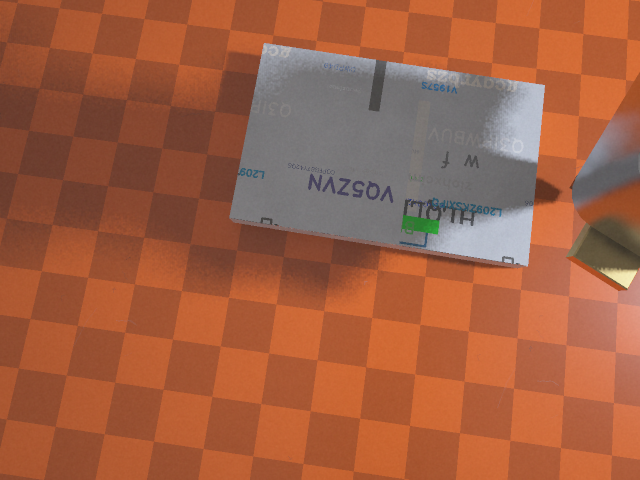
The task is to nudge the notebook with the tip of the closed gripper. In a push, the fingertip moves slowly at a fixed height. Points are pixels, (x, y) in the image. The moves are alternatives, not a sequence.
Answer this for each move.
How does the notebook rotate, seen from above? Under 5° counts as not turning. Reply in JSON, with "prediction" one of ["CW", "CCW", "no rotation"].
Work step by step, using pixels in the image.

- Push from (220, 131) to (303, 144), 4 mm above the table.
Center of mass: (388, 154)
Looking along the push, its line passes 1 mm right of the center of mass.
That leaves almost no lever to turn it.
Answer: {"prediction": "no rotation"}

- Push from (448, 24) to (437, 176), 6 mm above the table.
Center of mass: (388, 154)
Looking along the push, its line passes 27 mm left of the center of mass.
Pushing on the left turns it clockwise.
Answer: {"prediction": "CW"}

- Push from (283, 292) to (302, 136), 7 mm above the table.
Center of mass: (388, 154)
Looking along the push, its line passes 48 mm left of the center of mass.
Pushing on the left turns it clockwise.
Answer: {"prediction": "CW"}
